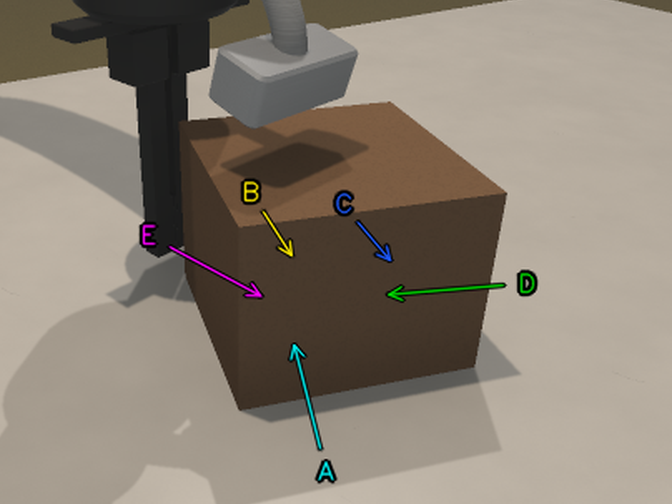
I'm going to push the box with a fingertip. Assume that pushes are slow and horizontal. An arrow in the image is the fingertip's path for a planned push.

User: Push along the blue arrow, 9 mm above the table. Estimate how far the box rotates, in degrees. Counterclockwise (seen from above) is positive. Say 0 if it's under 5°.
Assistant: -18
